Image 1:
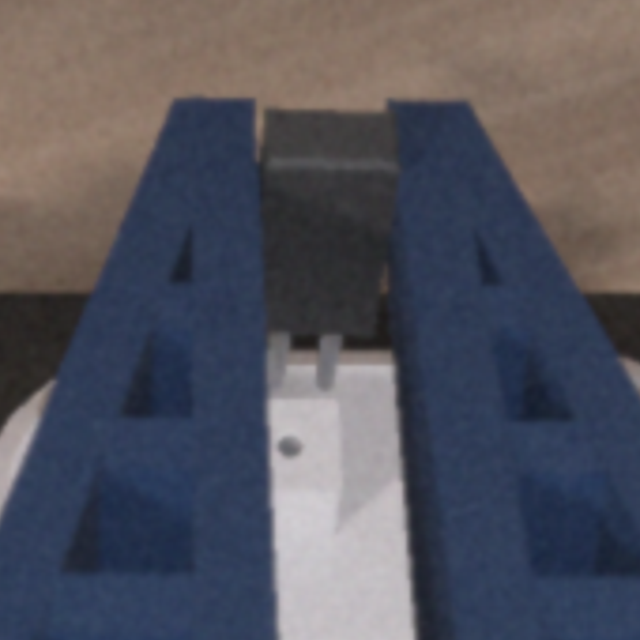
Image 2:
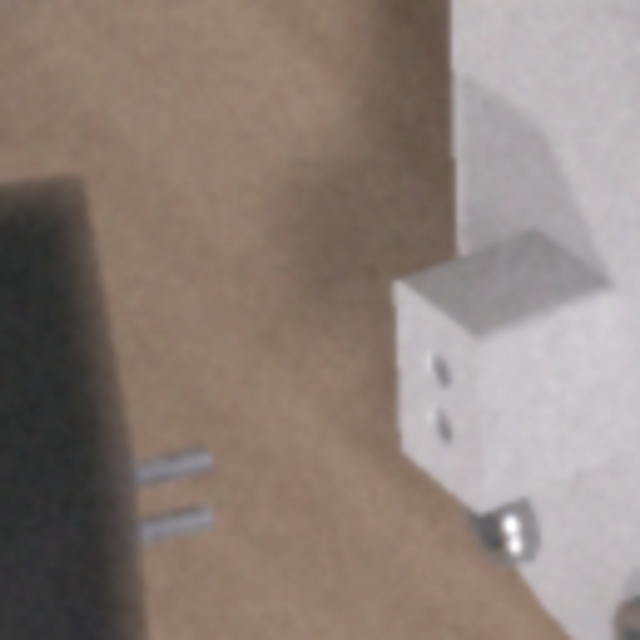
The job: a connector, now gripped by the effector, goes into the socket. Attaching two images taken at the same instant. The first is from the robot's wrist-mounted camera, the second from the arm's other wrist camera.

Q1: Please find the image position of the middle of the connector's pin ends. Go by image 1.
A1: (299, 382)
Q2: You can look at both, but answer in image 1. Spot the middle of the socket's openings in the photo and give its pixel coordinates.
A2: (266, 444)
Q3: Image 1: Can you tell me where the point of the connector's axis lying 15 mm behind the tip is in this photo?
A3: (324, 192)
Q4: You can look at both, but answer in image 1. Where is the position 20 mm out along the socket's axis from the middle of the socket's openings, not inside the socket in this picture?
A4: (281, 268)
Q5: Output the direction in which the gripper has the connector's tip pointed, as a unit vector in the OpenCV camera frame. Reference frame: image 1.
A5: [-0.05, 0.66, 0.75]
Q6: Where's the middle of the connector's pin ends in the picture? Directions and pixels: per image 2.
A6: (207, 487)
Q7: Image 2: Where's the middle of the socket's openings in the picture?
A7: (438, 397)
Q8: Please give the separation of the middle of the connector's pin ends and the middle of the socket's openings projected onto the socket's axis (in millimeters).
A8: 10.9 mm
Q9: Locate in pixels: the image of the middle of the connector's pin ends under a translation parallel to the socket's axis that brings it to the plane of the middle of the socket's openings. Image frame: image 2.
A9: (462, 388)
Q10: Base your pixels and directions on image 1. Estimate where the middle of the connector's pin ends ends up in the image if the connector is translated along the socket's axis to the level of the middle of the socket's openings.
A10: (290, 471)
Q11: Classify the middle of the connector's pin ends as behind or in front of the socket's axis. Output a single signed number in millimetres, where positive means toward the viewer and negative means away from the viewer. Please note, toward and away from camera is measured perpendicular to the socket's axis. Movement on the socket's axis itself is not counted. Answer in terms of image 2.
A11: 2.0
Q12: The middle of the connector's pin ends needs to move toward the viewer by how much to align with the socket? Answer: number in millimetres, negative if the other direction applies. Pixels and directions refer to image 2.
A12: -2.0
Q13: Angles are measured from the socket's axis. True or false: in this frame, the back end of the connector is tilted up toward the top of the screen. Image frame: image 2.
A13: True
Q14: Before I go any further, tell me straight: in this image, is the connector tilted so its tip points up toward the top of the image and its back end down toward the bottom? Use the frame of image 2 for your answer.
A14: No
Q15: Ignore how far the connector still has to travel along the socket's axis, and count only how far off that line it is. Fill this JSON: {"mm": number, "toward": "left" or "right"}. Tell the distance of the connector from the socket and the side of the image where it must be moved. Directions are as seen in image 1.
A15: {"mm": 1.4, "toward": "left"}
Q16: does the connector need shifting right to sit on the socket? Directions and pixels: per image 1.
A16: no
